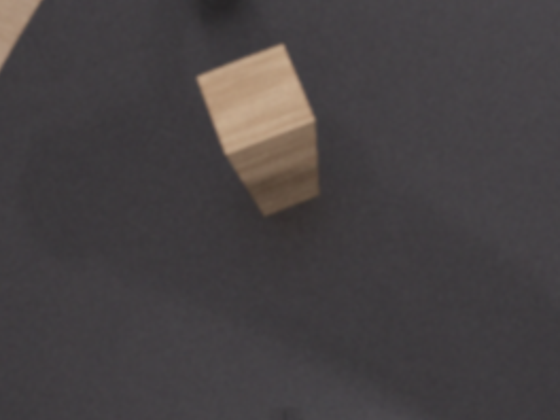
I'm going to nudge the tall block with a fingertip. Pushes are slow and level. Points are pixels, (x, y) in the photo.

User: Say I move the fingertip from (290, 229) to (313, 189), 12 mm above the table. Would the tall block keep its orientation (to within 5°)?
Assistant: No.
